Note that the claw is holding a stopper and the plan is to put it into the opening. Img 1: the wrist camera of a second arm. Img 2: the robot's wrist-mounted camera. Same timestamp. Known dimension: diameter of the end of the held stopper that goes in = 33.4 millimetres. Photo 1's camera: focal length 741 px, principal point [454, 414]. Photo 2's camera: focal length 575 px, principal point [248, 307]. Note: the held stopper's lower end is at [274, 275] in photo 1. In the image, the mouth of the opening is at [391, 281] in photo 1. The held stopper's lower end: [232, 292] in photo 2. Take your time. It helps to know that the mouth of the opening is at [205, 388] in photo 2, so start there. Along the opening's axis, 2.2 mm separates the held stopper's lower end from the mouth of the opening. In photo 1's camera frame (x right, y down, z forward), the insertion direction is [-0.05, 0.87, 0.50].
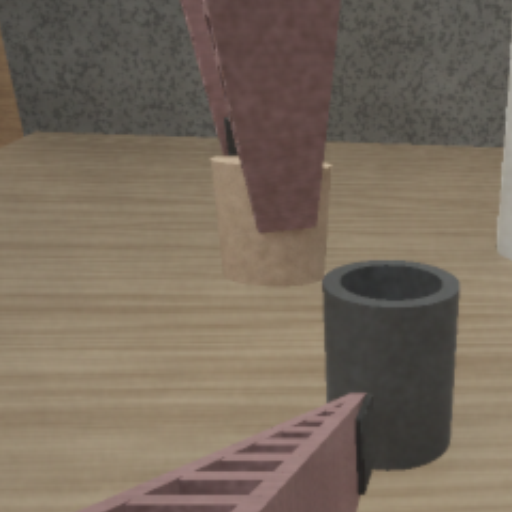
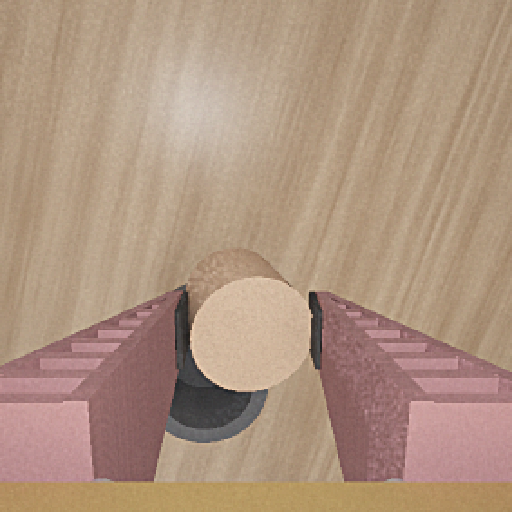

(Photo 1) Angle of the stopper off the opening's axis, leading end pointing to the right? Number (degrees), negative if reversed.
-2
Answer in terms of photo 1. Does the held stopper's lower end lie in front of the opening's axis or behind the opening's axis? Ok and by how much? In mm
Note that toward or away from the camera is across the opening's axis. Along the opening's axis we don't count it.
0 mm
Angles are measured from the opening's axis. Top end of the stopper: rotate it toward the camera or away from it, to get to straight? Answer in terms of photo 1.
Toward
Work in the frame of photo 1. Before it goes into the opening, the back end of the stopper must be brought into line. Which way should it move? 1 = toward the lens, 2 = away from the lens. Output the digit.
1
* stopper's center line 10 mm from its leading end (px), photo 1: [273, 243]
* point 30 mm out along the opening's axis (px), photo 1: [393, 188]
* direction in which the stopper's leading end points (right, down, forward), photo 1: [-0.07, 0.92, 0.38]
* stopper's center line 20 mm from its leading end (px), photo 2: [243, 316]
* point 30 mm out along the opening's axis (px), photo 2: [207, 432]
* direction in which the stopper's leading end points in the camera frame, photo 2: [-0.20, -0.38, 0.90]
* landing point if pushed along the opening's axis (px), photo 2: [232, 290]
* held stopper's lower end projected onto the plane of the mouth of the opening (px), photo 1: [275, 281]
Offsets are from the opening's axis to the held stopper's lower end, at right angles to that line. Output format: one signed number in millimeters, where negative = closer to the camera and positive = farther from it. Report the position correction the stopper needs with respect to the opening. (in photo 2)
35
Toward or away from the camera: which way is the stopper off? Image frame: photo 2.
Toward the camera
